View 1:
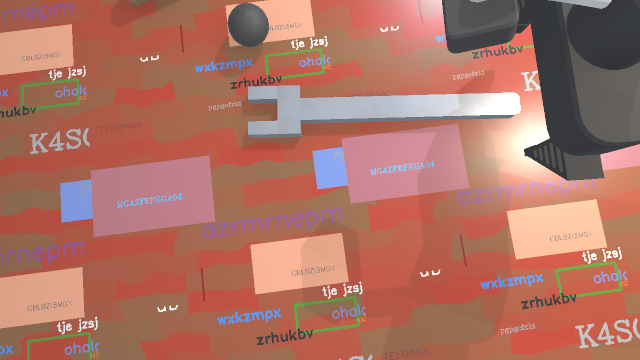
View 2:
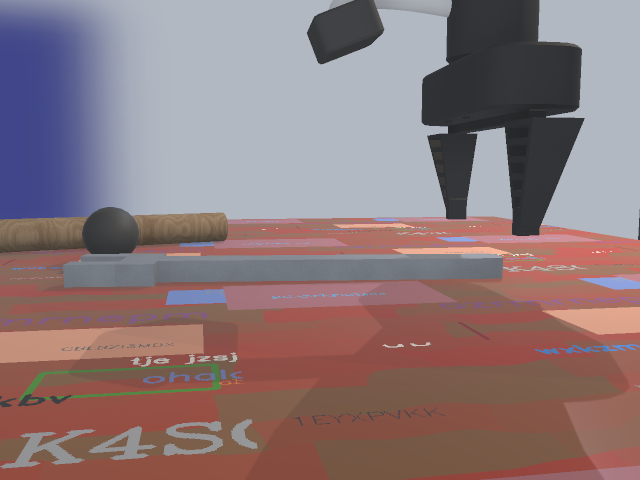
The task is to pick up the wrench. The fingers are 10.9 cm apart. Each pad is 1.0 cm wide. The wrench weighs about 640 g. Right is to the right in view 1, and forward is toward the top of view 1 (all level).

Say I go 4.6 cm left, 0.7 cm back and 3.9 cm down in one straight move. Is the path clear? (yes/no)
no
